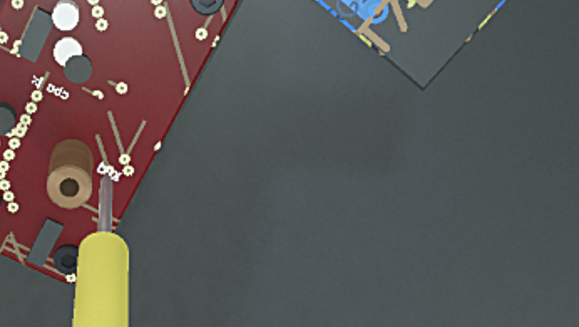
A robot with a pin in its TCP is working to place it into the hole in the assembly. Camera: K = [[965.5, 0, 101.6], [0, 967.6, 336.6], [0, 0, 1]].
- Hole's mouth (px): (69, 187)
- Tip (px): (107, 172)
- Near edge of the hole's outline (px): (69, 178)
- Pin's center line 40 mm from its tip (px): (100, 321)
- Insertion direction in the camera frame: [0.00, -0.46, 0.89]
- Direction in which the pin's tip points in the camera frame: [0.03, -0.63, 0.78]
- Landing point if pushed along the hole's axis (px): (107, 169)
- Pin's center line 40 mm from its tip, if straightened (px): (109, 267)
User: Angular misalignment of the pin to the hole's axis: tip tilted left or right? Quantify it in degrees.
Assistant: Right, 1°
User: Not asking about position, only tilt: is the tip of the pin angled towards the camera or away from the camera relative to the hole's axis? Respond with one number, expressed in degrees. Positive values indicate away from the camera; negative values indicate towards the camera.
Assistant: -12
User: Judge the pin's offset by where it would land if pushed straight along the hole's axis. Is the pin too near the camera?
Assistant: Yes
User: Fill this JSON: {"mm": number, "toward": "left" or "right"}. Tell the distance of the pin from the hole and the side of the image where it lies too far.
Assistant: {"mm": 6.3, "toward": "right"}
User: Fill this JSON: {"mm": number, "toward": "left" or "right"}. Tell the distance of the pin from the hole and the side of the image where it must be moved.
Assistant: {"mm": 6.3, "toward": "left"}
